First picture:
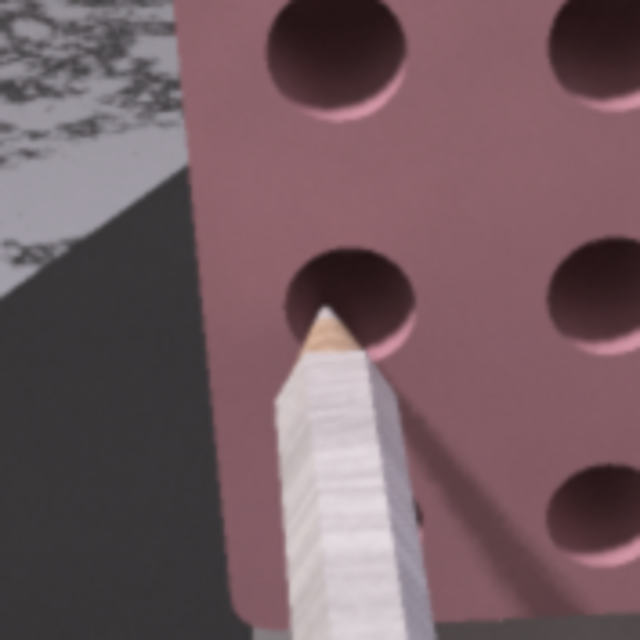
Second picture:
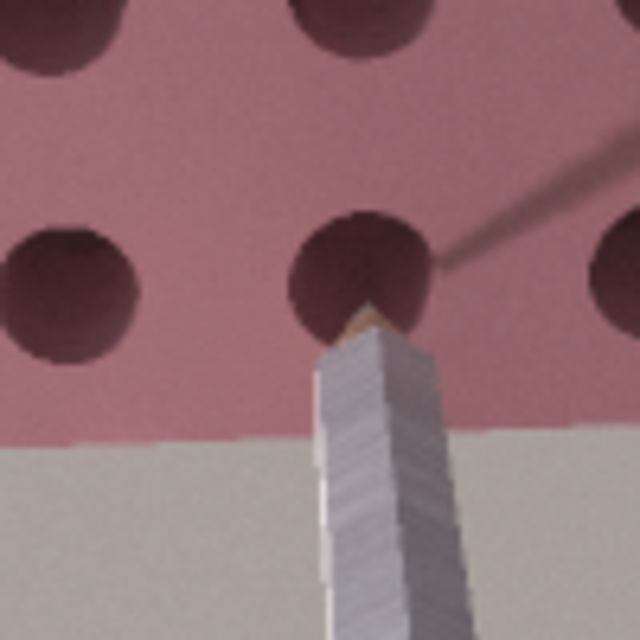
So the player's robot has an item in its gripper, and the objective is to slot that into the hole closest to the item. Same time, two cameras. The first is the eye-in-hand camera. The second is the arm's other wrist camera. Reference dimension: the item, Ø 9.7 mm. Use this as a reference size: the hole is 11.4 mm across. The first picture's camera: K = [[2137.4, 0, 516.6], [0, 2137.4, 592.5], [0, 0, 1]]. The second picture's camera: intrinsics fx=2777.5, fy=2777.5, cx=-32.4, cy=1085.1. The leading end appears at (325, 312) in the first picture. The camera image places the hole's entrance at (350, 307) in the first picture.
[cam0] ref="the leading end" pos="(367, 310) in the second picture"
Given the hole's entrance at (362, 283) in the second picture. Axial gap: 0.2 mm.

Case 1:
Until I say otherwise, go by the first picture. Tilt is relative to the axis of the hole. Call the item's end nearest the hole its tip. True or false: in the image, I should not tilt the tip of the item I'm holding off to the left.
True
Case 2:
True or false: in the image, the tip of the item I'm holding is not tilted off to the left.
False
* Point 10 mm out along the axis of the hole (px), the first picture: (352, 362)
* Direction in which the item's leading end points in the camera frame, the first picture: [-0.13, -0.57, 0.81]
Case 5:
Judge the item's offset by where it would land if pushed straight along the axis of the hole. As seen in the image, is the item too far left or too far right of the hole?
Too far left
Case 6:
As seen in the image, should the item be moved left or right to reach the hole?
Right
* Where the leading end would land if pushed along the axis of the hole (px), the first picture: (325, 312)
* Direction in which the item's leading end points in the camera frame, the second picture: [0.08, -0.60, 0.80]
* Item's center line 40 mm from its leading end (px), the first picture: (356, 570)
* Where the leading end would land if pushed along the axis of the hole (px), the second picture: (367, 309)
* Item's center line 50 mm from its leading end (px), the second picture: (396, 609)
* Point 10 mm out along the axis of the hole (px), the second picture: (367, 339)
